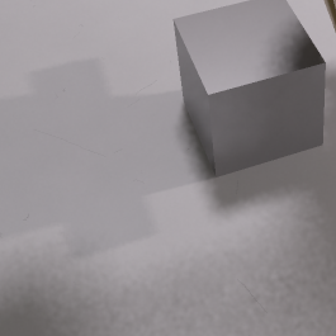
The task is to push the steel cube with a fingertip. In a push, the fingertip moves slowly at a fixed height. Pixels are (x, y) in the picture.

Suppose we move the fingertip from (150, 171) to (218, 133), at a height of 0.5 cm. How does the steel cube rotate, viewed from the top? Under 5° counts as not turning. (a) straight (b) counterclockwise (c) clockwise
a
